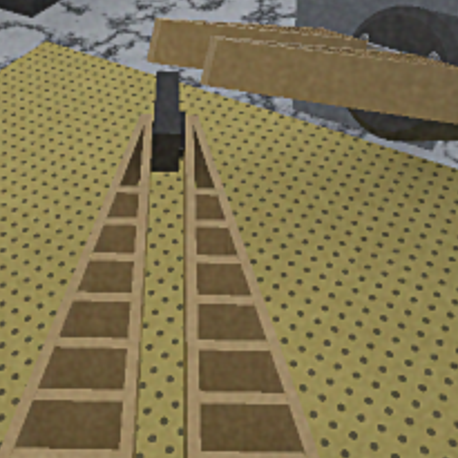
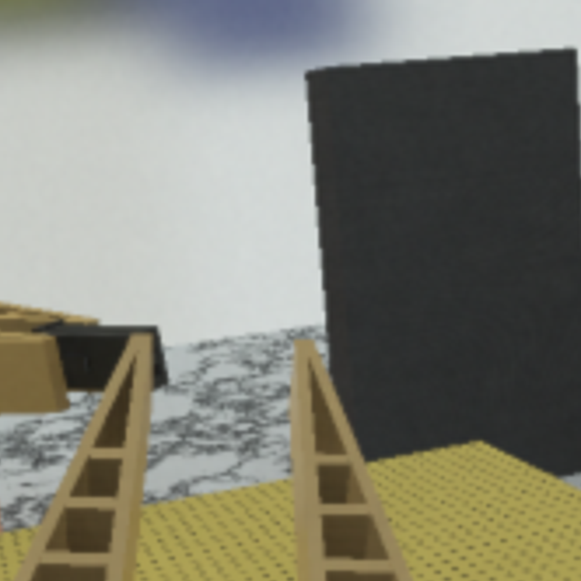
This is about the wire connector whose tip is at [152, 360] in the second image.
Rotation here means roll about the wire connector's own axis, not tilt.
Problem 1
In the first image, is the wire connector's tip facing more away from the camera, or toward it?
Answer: Away
